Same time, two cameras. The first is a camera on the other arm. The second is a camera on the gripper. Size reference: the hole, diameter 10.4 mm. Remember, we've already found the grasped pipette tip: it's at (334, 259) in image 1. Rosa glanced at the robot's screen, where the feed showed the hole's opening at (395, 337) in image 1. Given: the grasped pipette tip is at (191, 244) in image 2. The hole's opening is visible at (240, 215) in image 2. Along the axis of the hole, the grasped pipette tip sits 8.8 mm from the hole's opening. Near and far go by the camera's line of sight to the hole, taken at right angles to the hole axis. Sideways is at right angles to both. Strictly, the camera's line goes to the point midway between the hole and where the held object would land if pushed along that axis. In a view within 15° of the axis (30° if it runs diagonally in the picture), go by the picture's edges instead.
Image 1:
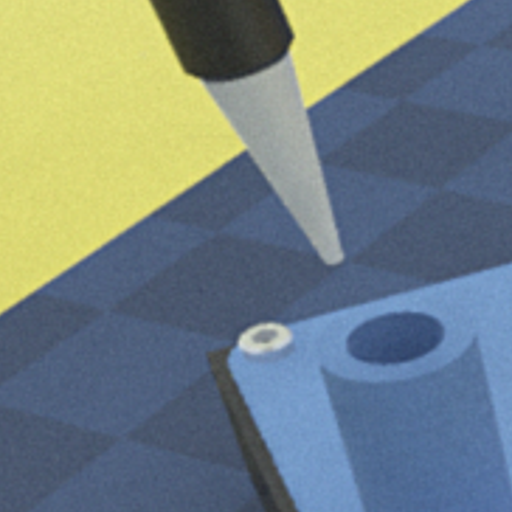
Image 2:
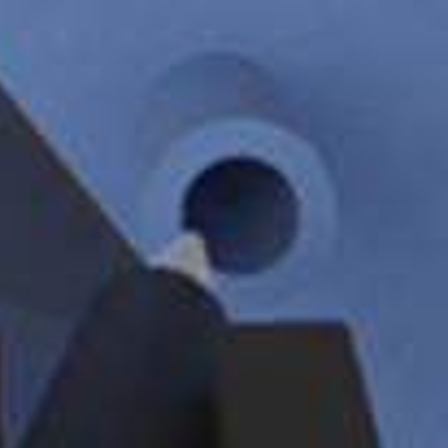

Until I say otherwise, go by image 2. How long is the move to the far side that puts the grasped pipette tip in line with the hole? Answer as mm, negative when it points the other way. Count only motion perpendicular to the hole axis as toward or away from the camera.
+1
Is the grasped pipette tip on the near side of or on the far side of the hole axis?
Near side
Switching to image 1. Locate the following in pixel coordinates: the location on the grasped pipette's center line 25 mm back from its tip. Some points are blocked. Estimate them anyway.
(226, 25)
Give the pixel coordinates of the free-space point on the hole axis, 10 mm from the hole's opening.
(373, 254)
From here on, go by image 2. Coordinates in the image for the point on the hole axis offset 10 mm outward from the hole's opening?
(250, 252)
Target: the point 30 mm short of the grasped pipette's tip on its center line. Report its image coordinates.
(140, 385)
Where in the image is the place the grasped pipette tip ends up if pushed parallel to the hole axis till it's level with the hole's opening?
(185, 212)
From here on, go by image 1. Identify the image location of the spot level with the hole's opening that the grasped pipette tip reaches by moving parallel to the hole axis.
(355, 332)
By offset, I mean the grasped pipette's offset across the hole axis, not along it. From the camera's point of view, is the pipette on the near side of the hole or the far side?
The far side.
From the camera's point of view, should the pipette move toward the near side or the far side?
Toward the near side.
